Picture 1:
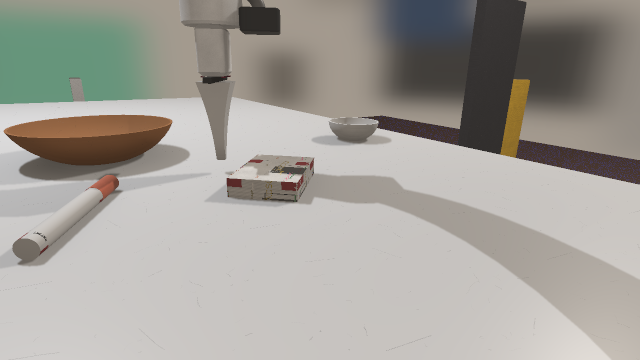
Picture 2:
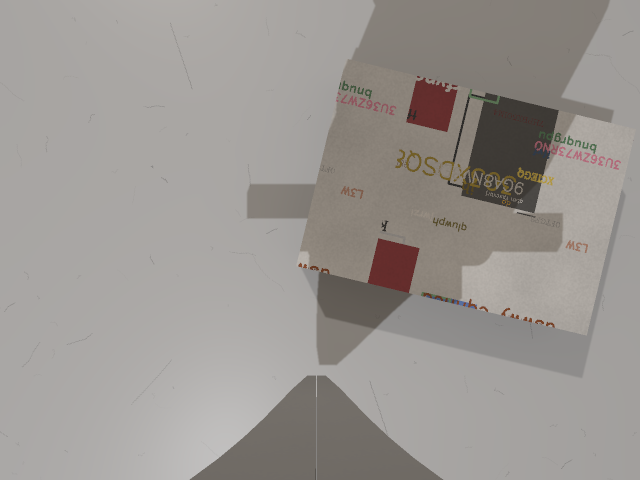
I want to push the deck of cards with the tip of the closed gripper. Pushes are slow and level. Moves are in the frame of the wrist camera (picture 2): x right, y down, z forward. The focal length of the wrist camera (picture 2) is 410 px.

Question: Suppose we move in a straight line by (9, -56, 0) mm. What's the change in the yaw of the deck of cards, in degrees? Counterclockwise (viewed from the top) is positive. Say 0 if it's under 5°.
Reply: -17

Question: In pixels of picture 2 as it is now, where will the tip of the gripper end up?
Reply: (342, 224)

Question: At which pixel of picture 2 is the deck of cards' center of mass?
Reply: (456, 200)

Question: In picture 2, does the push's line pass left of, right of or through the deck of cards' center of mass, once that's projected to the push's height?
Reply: Left of it

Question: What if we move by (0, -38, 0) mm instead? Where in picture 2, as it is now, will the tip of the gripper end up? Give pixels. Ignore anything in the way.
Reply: (316, 276)
